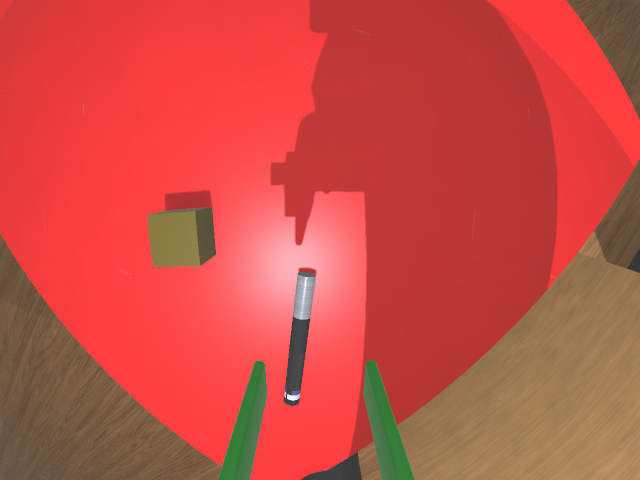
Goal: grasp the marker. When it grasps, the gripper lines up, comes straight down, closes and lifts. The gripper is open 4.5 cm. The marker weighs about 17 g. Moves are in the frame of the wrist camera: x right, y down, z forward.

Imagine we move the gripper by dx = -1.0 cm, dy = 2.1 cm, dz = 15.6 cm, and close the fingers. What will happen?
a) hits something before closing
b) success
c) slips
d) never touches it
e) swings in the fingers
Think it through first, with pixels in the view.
Open fingertips: (283, 330) and (331, 330)
Their height above the table: 0.5 cm
Way in: clear.
The fingers overlap it by 1.1 cm from their tips.
Width at the pads: 1.8 cm
Once gripped, the pads press on it head-on.
Weight: about 17 g
Center of mass: (298, 344), 1.3 cm horizontally from the middle of where it's gripped
The pads can hold that.
Answer: b

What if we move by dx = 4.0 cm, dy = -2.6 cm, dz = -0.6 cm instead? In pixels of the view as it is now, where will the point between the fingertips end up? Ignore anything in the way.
(407, 327)

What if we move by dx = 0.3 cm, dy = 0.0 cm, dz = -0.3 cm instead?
(322, 382)

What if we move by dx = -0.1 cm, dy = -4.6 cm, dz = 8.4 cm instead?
(315, 265)

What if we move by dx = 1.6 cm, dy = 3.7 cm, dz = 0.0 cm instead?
(347, 443)
